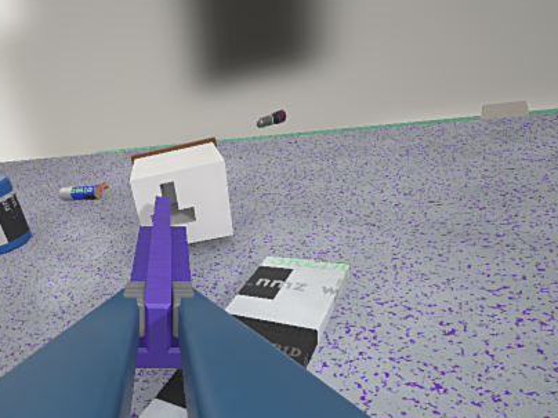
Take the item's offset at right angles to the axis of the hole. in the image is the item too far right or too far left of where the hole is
too far left
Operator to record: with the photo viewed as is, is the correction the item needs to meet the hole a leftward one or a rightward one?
Rightward
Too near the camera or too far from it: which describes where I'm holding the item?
Too far from it.
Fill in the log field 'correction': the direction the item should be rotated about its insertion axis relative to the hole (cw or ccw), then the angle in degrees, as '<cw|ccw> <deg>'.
ccw 11.9
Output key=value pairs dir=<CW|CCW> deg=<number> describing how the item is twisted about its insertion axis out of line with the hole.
dir=CW deg=11.9
